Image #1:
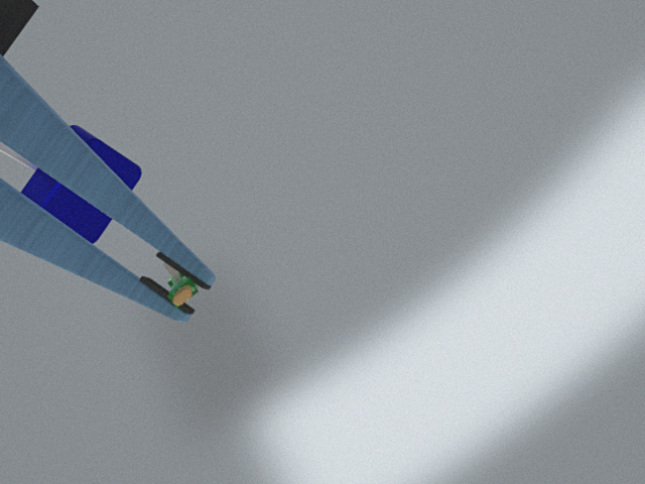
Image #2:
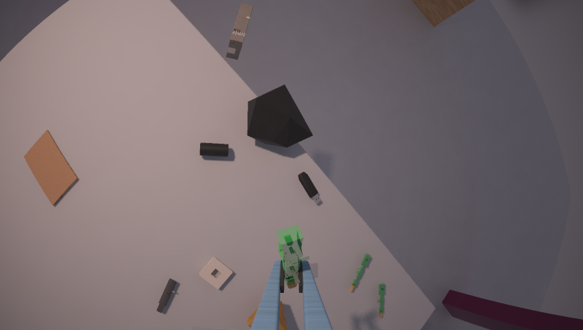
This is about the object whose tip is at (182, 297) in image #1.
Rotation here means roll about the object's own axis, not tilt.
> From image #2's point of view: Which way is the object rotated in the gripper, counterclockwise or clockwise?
counterclockwise
